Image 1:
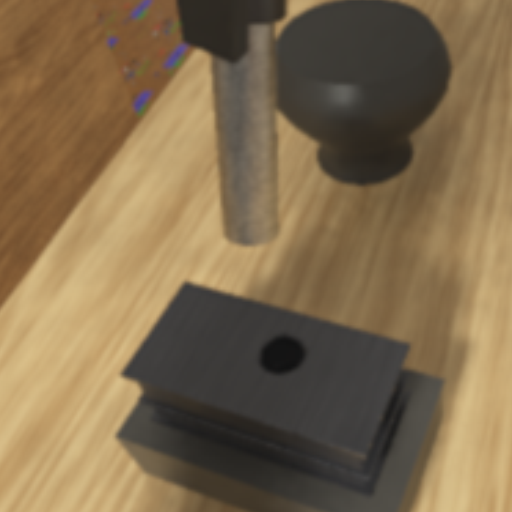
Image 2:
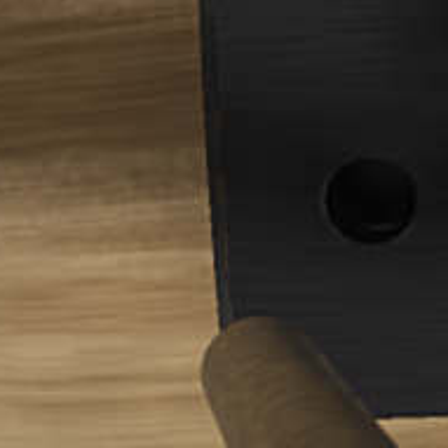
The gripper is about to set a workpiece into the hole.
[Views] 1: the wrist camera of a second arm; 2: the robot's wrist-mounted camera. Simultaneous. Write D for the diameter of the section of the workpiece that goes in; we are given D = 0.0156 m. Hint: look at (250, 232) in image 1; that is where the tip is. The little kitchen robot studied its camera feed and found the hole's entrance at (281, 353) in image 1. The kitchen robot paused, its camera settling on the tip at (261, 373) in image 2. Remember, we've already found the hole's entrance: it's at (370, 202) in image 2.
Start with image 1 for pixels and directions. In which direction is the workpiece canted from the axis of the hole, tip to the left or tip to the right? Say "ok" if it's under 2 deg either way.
left
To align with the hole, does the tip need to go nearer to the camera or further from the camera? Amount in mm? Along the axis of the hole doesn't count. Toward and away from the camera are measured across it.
further, 12 mm
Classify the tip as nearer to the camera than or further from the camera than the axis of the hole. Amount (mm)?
nearer, 12 mm
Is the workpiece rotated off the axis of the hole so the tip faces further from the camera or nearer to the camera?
nearer
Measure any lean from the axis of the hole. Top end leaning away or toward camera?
away
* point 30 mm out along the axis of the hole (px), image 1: (267, 307)
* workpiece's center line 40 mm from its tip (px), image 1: (244, 89)
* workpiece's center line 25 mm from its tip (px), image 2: (301, 440)
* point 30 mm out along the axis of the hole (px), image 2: (356, 232)
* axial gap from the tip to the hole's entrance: 80 mm
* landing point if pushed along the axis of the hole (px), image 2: (329, 246)
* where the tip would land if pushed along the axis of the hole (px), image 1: (292, 377)
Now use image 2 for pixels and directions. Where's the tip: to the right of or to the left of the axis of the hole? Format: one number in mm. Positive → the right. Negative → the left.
-8
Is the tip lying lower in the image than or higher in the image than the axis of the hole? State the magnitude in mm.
lower, 9 mm
